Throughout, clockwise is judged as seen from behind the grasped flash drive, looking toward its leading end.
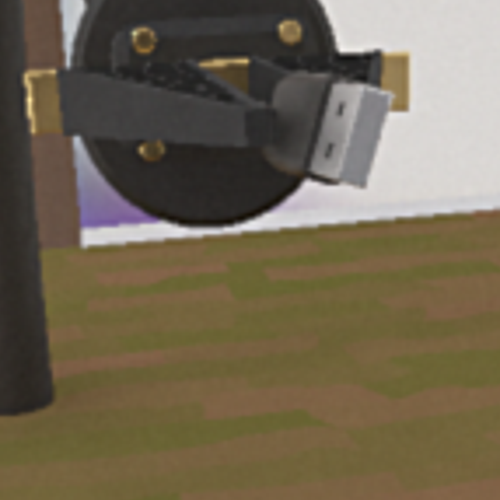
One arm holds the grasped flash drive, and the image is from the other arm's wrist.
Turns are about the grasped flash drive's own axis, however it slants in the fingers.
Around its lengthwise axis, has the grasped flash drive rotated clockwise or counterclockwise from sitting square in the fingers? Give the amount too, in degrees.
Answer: Counterclockwise, 19°
